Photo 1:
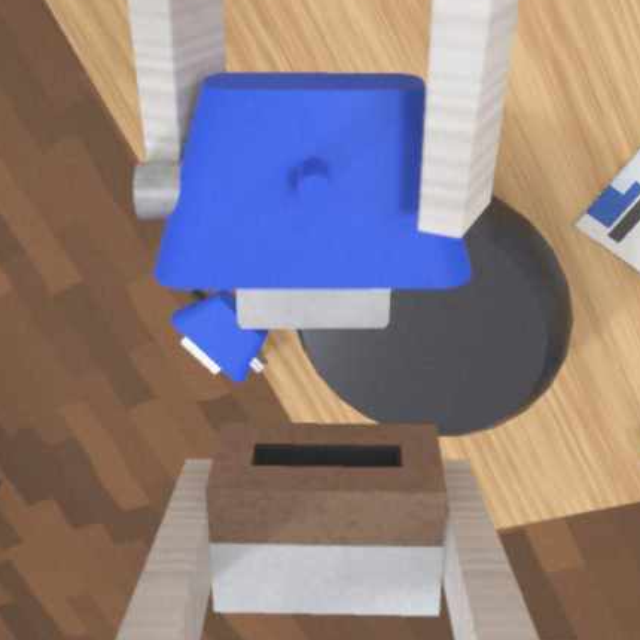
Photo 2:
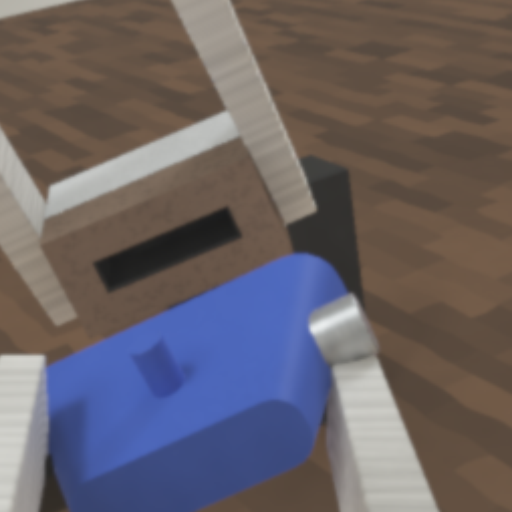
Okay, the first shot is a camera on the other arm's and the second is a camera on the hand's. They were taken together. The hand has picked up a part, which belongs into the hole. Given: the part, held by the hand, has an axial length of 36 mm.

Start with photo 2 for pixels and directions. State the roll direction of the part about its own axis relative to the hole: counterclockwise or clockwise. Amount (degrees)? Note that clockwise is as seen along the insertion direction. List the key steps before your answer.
Across its leading end, its midline runs from (122, 354) to (255, 293)
Matched to the hole, that would run from (120, 351) to (257, 296)
So it's rolled about 3° counterclockwise
Answer: counterclockwise, 3 deg

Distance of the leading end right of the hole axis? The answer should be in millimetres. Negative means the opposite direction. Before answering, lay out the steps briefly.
Leading end at (188, 324), hole at (167, 250)
Gap along the axis ≈ 22.9 mm
Pushed straight in, it lands at (182, 252)
Its miss has a component of 15.3 px right
Scale that way ≈ 6.34 px/mm
Offset = 15.3 / 6.34 = 2.4 mm
Answer: 2.4

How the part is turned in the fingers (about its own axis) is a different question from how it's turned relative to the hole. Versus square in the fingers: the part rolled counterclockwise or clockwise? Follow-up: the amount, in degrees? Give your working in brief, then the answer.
Across its leading end, its midline runs from (122, 354) to (255, 293)
Square in the fingers, that would run from (113, 325) to (263, 323)
So it's rolled about 26° counterclockwise
Answer: counterclockwise, 26 deg

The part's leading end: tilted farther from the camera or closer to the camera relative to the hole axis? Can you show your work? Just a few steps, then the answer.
If it were straight, the part would be seen about 29° from end-on
It's seen about 27° from end-on
Its rear end leans 29 - 27 = 2° closer to the camera, so its leading end points farther from the camera
Answer: farther
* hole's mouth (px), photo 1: (327, 455)
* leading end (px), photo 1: (313, 321)
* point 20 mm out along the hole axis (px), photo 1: (326, 342)
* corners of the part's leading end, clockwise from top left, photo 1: (243, 314), (382, 313), (384, 328), (241, 328)
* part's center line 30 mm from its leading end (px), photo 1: (313, 124)
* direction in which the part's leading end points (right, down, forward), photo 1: [-0.01, 0.89, 0.45]
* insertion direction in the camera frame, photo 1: [0.00, 0.91, 0.41]
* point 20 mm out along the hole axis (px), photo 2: (170, 311)
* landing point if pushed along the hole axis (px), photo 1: (314, 450)

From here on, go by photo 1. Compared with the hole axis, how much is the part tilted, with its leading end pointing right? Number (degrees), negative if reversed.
-1

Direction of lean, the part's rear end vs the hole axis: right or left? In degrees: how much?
right, 1 deg

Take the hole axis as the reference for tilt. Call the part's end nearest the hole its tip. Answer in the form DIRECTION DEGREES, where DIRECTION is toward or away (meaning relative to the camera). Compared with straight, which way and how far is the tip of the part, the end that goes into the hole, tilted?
away 2

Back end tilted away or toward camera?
toward
